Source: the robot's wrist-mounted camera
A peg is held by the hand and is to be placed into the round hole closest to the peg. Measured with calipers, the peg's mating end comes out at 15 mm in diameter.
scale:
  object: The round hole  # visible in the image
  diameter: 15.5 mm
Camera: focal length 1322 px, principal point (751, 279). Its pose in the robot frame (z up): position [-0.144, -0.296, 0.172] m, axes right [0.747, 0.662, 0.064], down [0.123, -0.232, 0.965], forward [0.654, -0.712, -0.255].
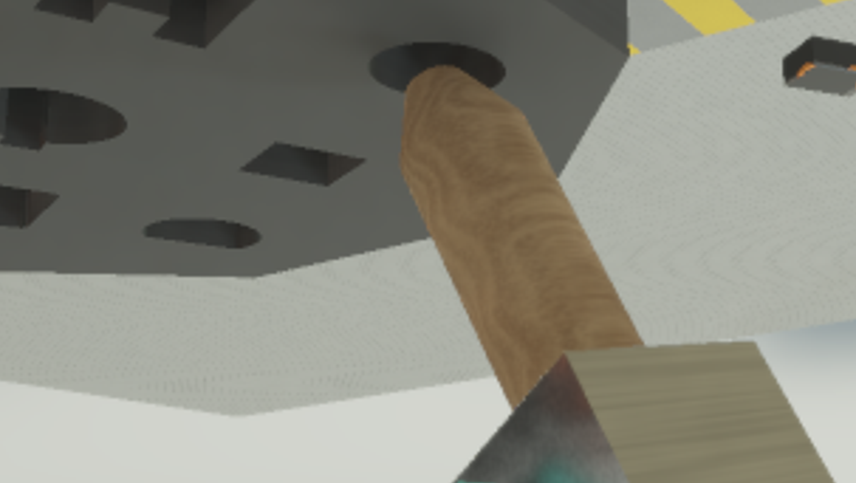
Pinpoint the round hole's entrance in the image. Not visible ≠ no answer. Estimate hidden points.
(437, 71)
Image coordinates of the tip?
(436, 88)
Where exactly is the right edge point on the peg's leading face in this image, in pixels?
(466, 80)
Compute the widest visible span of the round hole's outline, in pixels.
137 px
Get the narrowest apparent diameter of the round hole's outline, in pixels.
55 px
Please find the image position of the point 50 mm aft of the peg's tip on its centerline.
(616, 454)
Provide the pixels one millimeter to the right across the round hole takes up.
8.9
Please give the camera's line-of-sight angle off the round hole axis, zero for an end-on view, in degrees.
66.0 degrees
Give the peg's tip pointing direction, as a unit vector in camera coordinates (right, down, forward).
[-0.46, -0.79, 0.42]
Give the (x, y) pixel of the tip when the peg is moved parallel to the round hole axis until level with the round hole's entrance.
(436, 70)
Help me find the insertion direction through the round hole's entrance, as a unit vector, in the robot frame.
[0.00, 0.00, -1.00]
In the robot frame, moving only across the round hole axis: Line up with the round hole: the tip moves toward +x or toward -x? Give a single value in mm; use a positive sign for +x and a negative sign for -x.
+0.2
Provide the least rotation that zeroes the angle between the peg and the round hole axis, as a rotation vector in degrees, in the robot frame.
[25, -10, 0]
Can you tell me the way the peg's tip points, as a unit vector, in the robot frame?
[-0.17, -0.42, -0.89]
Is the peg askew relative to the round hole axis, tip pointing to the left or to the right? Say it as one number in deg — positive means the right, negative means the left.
-20.2
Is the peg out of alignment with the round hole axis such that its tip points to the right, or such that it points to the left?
Left
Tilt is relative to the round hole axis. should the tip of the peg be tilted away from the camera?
no
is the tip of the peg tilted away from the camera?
yes
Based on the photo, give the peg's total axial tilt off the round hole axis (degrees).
26.6 degrees
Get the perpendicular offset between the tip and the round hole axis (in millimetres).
0.2 mm
